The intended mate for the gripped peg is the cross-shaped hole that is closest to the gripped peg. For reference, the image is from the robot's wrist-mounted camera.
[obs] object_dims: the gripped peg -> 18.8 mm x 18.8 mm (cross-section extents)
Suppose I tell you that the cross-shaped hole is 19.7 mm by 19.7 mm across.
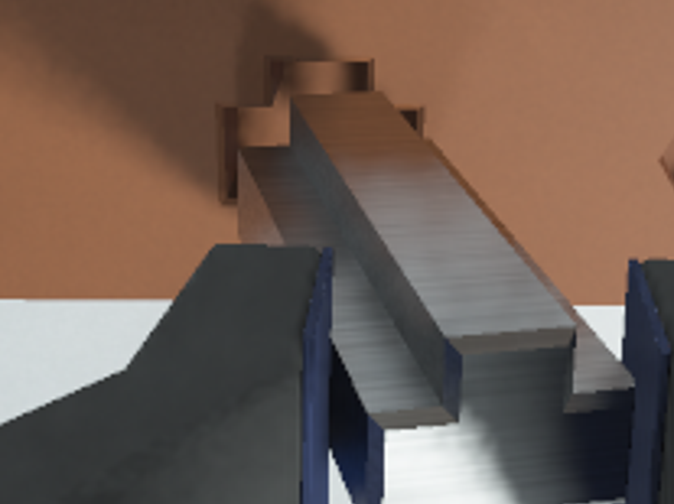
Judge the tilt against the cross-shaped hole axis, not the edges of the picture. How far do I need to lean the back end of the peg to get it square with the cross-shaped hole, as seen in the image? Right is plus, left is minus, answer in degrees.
-15°
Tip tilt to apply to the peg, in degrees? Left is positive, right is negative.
-15°
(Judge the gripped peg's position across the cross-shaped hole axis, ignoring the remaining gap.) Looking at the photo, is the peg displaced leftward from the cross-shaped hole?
No
